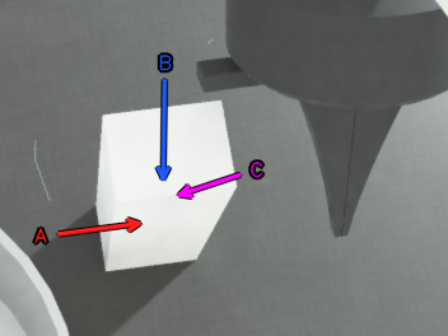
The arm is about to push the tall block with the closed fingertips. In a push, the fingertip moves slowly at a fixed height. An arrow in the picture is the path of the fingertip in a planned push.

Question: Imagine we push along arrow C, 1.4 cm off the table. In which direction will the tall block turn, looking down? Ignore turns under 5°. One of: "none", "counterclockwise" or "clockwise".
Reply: counterclockwise
